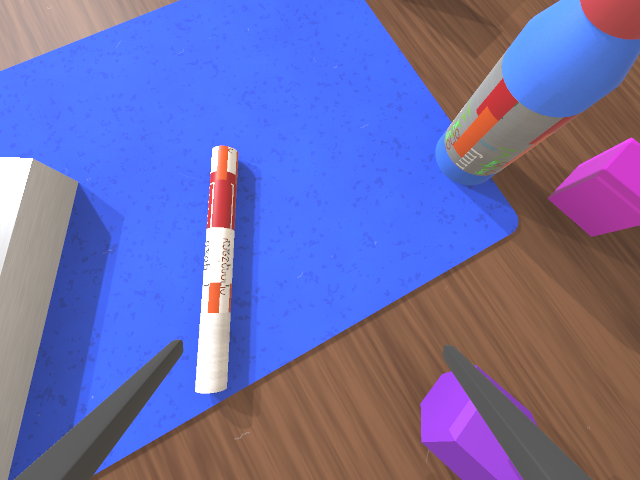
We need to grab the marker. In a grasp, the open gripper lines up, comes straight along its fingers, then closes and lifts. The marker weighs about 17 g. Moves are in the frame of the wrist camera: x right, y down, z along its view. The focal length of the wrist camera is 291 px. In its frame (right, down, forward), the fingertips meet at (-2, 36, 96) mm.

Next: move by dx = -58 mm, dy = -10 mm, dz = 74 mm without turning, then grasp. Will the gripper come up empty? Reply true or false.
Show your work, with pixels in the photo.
Open fingertips: (143, 282) and (291, 285)
Their height above the table: 7 mm
Way in: clear.
The fingers overlap it by 11 mm from their tips.
Width at the pads: 15 mm
Once gripped, the pads press on it head-on.
Weight: about 17 g
Center of mass: (219, 260)
The pads can hold that.
Answer: false
